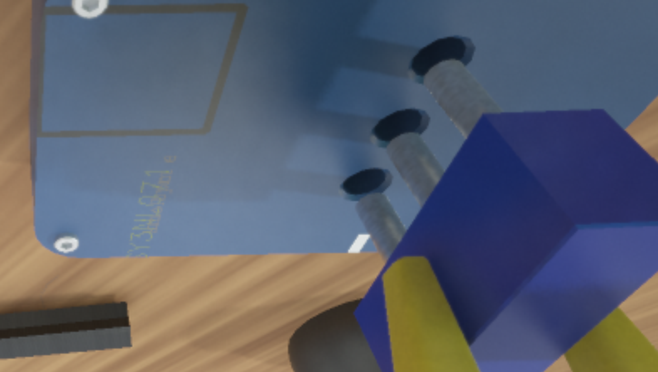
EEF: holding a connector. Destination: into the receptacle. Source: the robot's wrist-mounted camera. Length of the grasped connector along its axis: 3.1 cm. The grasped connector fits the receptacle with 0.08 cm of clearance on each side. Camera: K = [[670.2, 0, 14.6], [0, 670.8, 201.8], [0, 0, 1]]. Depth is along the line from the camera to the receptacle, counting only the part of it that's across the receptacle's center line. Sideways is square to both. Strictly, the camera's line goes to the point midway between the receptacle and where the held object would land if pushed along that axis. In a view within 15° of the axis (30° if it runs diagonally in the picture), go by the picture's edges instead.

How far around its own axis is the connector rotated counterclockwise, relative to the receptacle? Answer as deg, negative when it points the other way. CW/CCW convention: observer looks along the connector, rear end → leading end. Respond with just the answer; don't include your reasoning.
0
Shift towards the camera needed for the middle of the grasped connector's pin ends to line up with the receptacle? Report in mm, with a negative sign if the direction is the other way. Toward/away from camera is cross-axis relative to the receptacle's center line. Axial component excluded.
1
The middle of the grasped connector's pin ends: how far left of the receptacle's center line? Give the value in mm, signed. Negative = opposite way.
1
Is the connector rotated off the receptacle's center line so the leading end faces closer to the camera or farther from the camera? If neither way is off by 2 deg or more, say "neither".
neither
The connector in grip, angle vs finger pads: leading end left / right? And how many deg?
3 deg left
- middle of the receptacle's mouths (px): (399, 129)
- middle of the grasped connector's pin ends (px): (403, 145)
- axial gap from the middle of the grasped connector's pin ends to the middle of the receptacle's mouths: 2 mm
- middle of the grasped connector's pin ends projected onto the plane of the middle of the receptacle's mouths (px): (397, 134)
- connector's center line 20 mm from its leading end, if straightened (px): (469, 262)
